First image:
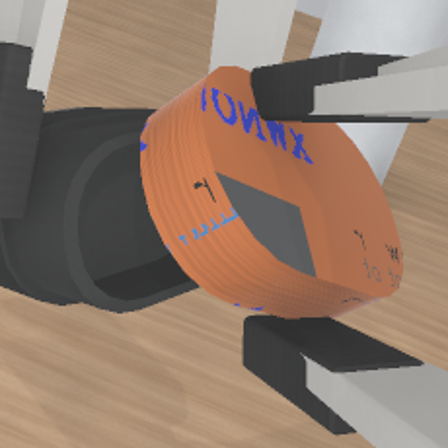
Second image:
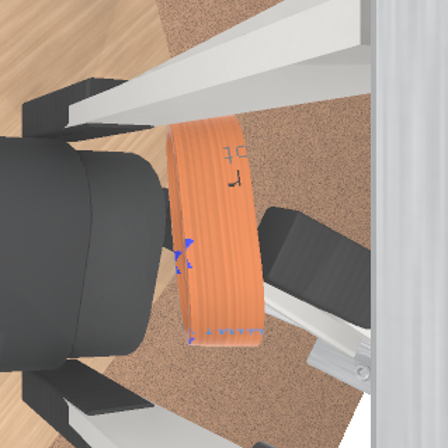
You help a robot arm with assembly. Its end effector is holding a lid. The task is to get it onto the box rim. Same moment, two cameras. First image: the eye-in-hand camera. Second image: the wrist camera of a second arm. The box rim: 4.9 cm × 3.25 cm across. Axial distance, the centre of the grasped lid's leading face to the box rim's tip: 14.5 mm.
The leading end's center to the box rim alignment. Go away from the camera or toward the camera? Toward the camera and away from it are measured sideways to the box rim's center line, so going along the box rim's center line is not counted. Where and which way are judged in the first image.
toward
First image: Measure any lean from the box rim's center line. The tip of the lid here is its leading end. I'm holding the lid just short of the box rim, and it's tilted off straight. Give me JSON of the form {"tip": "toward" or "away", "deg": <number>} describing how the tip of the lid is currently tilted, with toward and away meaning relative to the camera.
{"tip": "toward", "deg": 4.5}
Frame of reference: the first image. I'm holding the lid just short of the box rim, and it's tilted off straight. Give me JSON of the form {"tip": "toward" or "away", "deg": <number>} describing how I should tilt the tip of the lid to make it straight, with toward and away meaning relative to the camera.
{"tip": "away", "deg": 4.5}
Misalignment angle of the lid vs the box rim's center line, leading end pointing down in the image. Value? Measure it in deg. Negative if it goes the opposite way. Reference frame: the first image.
+30.9
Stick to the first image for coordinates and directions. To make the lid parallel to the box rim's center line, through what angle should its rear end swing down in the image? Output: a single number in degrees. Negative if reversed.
+30.9
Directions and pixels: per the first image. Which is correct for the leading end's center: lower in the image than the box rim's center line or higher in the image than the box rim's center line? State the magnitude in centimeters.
higher, 0.18 cm
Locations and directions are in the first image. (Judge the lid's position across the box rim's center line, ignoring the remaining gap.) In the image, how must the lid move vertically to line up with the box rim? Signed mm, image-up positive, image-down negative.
-1.8 mm
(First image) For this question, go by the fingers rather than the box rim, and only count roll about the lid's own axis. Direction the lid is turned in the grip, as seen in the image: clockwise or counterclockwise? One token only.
clockwise
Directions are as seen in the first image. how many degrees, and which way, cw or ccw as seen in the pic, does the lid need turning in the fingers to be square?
19.7° ccw
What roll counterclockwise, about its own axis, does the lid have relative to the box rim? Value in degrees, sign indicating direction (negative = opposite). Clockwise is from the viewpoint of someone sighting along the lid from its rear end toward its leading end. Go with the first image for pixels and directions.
-26.0
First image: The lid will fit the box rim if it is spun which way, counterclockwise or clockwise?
counterclockwise
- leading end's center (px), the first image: [249, 214]
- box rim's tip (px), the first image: [172, 212]
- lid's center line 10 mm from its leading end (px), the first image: [293, 191]
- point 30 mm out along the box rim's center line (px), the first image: [297, 232]
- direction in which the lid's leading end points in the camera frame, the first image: [-0.71, 0.47, 0.53]
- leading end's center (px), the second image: [176, 230]
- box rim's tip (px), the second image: [119, 253]
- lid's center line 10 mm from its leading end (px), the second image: [221, 228]
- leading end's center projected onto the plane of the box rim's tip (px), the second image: [122, 230]
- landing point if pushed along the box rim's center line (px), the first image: [194, 206]
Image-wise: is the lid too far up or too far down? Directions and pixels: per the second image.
Too far up
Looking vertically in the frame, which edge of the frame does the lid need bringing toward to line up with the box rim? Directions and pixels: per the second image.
The bottom edge
